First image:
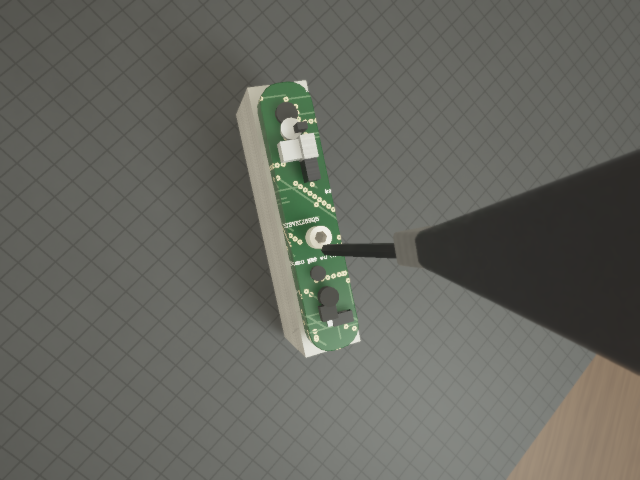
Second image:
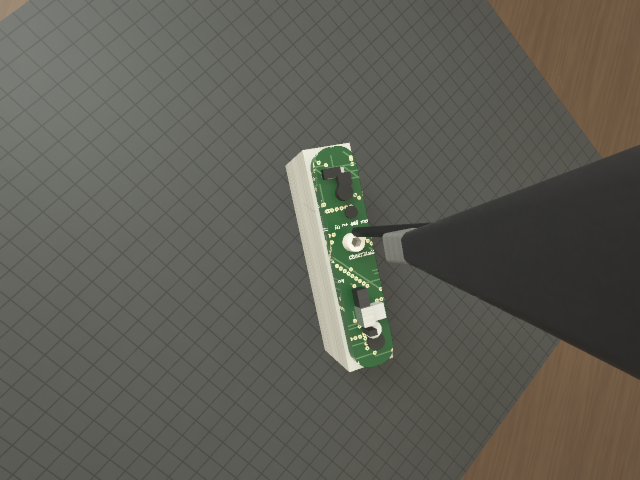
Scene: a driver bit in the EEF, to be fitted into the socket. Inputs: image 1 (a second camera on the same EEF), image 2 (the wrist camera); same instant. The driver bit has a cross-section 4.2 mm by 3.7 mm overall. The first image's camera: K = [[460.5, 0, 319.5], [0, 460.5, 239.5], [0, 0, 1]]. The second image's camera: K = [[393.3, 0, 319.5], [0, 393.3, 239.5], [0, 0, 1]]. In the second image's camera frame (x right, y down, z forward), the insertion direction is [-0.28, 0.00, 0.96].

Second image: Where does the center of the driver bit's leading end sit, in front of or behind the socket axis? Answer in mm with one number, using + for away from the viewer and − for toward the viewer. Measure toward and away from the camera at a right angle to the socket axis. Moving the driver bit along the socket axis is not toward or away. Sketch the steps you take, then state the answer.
The second image: tip at [356, 231], socket at [356, 242]
The first image: tip at [326, 249], socket at [320, 237]
Let g be the gap along the axis, d the offset away from the second image's camera, and s the offset downward in the second image
s ≈ -4.3 mm
In the second image it looks -0.2 mm out along the axis: 0.37 g + 0.93 d + 0.03 s = -0.2
In the first image it looks 1.8 mm out along the axis: 0.29 g - 0.96 d = 1.8
Solving: g = 2.6 mm, d = -1.1 mm
So: -1.1

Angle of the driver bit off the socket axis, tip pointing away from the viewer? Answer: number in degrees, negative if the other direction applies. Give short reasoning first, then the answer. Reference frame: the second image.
Tip at [356, 231]
30 mm back along its center line: [380, 231]
If it were straight, that would be at [388, 230]
The difference has a component of 8.0 px toward the viewer
At about 2.69 px/mm, that's 8.0 / 2.69 = 3.0 mm
Its rear end leans asin(3.0 / 30) = 6° that way, so its tip points away from the viewer
So: 6
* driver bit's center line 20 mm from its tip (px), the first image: [351, 250]
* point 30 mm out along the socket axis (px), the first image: [350, 236]
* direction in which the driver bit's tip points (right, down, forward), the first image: [-0.38, 0.01, 0.93]
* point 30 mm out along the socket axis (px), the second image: [388, 242]
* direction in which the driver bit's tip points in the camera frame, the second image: [-0.19, -0.01, 0.98]
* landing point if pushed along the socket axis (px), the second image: [353, 232]
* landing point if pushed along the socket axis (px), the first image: [324, 249]
